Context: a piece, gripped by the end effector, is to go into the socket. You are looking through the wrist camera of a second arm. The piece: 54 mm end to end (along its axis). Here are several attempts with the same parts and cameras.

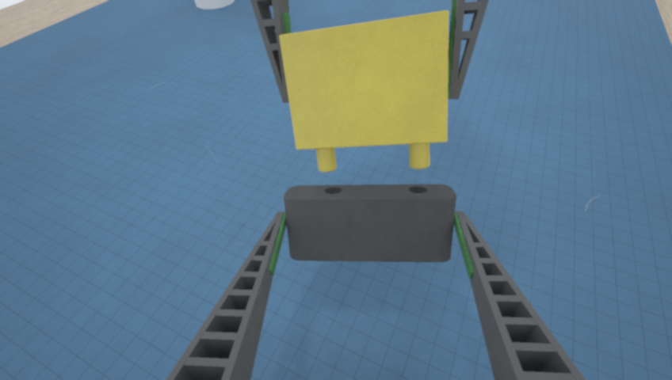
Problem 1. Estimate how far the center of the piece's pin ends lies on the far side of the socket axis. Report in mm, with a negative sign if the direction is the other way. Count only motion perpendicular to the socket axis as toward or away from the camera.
-9.6
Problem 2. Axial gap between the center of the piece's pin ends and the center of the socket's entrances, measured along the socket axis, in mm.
13.3 mm

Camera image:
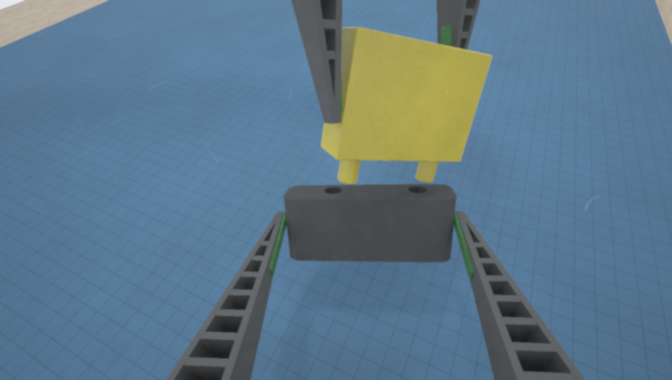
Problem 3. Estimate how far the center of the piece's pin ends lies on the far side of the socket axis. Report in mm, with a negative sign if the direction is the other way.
-9.4
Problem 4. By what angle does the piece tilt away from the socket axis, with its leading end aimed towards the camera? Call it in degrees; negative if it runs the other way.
0
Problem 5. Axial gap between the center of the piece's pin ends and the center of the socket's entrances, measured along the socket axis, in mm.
7.8 mm

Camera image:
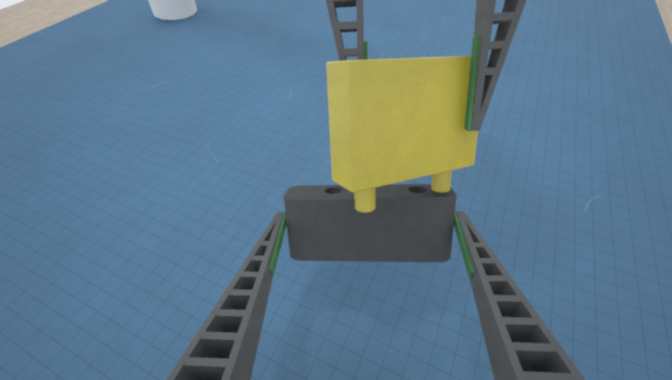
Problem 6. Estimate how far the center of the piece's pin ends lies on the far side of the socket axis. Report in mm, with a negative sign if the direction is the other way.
-13.3
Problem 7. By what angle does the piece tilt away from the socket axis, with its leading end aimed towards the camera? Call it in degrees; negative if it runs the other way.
0
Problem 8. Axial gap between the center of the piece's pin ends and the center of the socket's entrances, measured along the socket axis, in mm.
1.3 mm

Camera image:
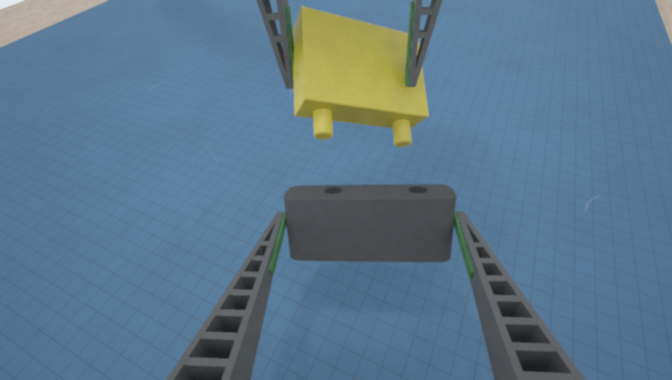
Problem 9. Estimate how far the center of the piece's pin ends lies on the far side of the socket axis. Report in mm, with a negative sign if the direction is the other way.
-1.2
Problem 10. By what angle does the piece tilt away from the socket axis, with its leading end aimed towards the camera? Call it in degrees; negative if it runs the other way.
33
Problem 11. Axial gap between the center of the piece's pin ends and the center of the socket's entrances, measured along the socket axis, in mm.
23.2 mm
